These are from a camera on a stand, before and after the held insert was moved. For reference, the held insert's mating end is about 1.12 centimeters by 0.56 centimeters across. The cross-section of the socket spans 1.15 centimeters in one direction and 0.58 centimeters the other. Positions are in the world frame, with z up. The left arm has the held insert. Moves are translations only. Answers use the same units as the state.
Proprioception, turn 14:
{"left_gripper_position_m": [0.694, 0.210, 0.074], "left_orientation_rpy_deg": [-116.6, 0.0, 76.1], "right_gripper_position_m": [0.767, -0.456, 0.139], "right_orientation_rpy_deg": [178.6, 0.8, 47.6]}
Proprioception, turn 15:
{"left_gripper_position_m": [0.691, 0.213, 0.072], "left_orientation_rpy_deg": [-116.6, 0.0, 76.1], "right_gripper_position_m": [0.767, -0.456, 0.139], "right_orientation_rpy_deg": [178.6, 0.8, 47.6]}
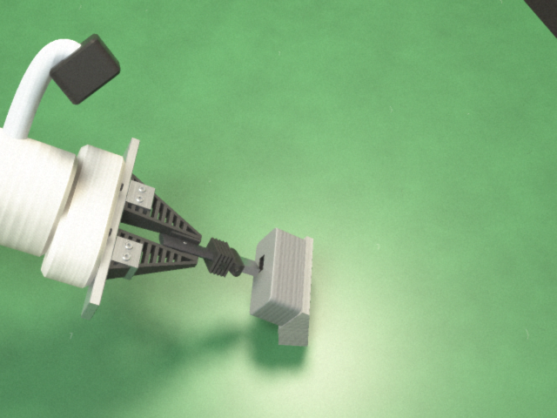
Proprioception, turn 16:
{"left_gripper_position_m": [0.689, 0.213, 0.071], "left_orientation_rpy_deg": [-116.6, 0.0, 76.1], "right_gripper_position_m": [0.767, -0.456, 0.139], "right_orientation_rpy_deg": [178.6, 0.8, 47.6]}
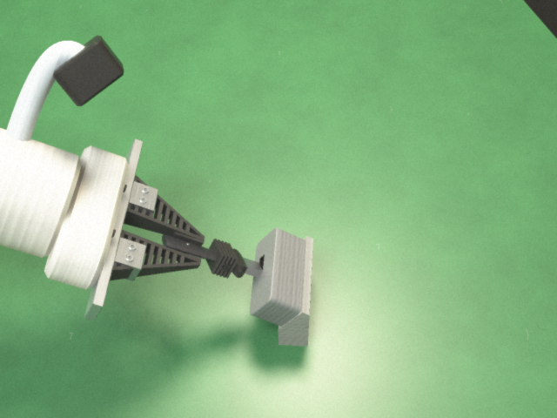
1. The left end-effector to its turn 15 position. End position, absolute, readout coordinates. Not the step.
[0.691, 0.213, 0.072]
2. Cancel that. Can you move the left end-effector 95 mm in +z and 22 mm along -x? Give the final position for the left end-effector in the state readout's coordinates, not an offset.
[0.667, 0.213, 0.166]
